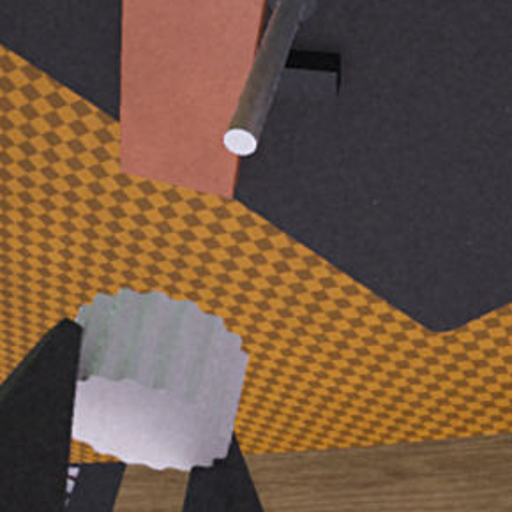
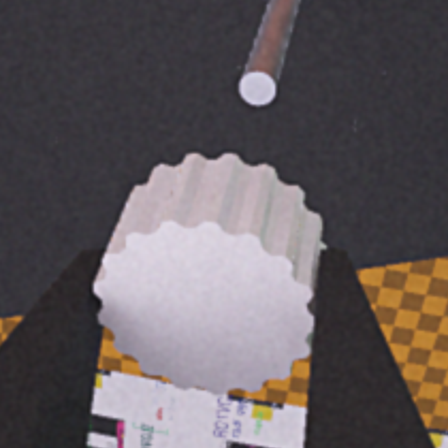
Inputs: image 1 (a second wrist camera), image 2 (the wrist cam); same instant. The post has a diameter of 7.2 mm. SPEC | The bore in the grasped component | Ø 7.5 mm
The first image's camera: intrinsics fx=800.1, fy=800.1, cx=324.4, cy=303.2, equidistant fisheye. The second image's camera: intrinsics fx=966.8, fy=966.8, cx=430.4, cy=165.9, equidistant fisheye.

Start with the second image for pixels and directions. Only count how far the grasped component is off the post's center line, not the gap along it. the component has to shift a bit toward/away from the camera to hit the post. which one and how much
away, 0.8 mm
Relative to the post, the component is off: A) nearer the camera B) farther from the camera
A
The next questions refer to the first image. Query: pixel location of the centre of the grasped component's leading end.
(160, 344)
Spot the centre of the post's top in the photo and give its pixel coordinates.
(239, 142)
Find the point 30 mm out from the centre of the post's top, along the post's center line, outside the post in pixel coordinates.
(203, 245)
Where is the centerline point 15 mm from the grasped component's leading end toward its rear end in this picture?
(139, 418)
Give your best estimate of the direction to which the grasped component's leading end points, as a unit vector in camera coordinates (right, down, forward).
[0.13, -0.79, 0.60]
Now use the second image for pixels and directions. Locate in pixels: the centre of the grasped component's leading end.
(223, 241)
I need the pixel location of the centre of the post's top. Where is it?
(257, 88)
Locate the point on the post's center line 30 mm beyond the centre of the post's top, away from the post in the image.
(235, 163)
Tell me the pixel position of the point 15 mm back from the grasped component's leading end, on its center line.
(205, 306)
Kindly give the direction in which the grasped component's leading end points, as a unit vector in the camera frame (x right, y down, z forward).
[-0.01, -0.53, 0.85]
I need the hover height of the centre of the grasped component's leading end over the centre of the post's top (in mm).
54.3 mm
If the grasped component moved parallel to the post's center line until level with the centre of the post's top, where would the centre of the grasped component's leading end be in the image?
(266, 87)
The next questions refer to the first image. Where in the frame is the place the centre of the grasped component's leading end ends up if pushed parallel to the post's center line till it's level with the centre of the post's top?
(233, 137)
